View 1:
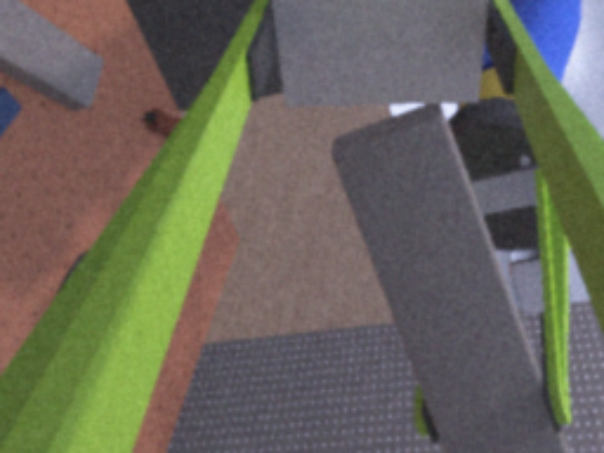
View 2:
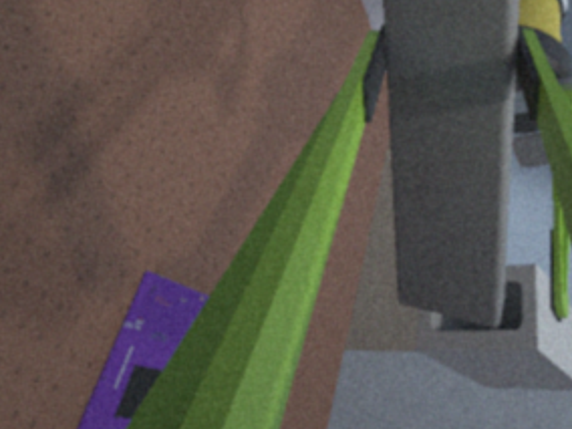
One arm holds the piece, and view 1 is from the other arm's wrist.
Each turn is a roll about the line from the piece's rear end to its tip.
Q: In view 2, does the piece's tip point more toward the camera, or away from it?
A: Away
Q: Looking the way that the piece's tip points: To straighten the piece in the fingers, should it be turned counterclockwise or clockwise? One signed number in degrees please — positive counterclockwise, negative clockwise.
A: +15
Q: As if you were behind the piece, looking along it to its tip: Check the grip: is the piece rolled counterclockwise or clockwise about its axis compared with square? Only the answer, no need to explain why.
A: Clockwise
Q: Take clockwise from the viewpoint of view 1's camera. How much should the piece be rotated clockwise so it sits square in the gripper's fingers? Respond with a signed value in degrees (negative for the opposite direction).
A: +15
